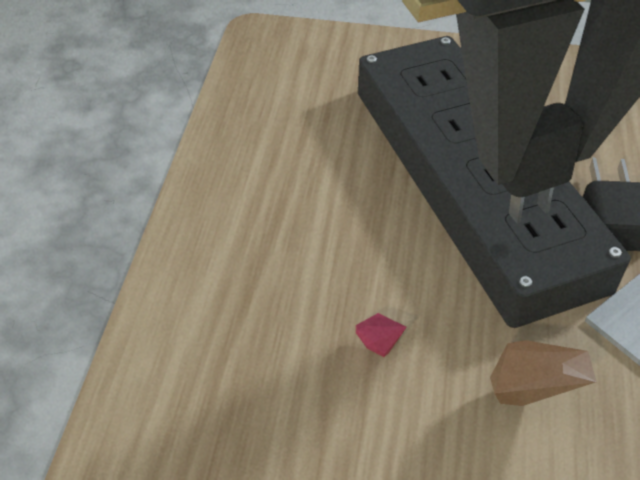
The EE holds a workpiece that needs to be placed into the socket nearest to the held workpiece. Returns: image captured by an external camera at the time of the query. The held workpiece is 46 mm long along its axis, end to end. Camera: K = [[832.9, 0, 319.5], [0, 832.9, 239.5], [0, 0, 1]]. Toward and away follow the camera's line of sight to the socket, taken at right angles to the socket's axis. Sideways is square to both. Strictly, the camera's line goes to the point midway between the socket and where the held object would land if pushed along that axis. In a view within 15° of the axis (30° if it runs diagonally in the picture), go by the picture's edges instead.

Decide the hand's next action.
Swing the workpiece's rear end 5° right, pivoting on its tip. Shift the workpiece 7.5 mm right and 6.5 mm farther from the camera. Then slide it straight in.
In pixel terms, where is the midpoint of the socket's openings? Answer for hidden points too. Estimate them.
(545, 225)
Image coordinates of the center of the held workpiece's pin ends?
(528, 213)
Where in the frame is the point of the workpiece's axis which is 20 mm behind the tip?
(534, 175)
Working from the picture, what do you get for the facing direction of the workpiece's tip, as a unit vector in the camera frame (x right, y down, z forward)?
[0.07, 0.69, 0.72]
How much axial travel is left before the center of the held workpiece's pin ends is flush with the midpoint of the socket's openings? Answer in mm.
10.8 mm
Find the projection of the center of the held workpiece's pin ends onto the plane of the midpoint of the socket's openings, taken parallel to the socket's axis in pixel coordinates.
(523, 231)
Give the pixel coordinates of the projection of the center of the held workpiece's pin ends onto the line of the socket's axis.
(551, 207)
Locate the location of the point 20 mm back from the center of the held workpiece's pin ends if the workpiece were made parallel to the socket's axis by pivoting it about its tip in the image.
(538, 177)
